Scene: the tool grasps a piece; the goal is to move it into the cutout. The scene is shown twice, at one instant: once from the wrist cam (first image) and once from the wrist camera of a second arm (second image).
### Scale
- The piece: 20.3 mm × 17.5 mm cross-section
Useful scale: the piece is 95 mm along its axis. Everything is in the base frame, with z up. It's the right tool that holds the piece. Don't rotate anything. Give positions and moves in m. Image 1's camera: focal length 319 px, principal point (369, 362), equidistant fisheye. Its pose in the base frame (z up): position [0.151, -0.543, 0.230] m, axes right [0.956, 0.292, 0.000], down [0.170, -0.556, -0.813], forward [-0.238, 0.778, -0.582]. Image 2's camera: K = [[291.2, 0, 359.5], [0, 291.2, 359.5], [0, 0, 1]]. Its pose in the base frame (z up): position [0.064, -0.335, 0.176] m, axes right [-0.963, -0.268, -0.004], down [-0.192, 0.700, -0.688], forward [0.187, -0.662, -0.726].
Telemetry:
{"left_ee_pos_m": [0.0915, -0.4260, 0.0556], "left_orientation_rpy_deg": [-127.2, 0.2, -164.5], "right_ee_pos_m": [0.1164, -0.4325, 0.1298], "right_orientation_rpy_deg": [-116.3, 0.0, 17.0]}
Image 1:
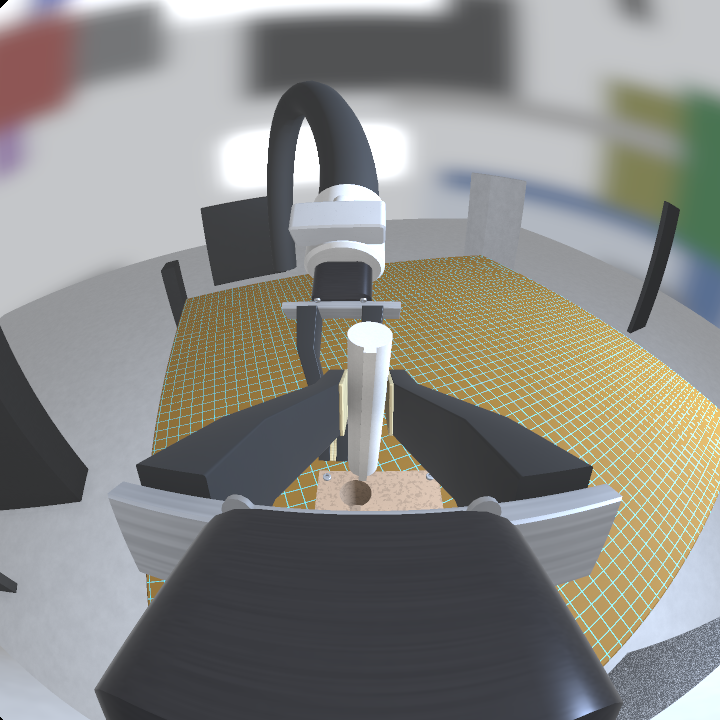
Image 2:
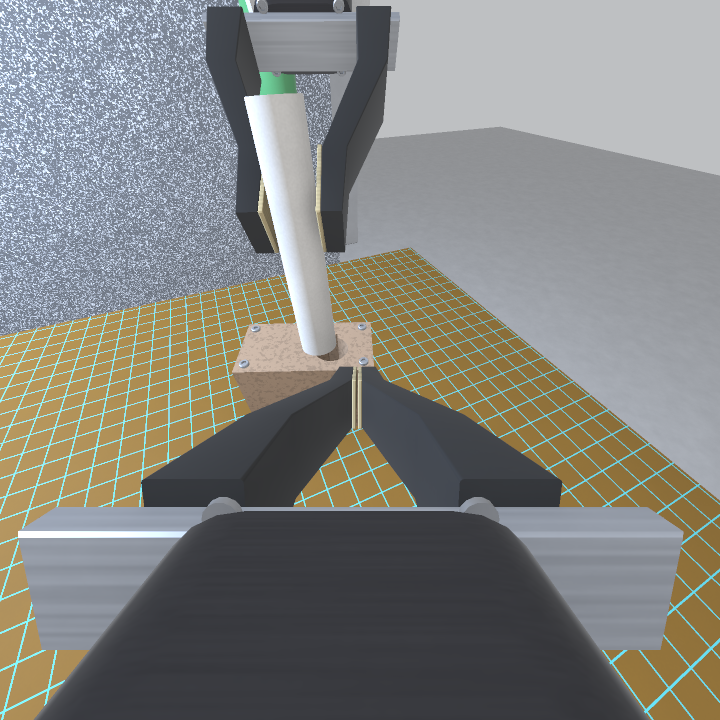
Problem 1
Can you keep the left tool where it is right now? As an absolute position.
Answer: [0.0915, -0.4260, 0.0556]
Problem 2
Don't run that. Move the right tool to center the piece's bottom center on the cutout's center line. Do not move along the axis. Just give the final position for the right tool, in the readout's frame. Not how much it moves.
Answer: [0.1155, -0.4452, 0.1298]
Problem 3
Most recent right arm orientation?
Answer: [-116.3, 0.0, 17.0]
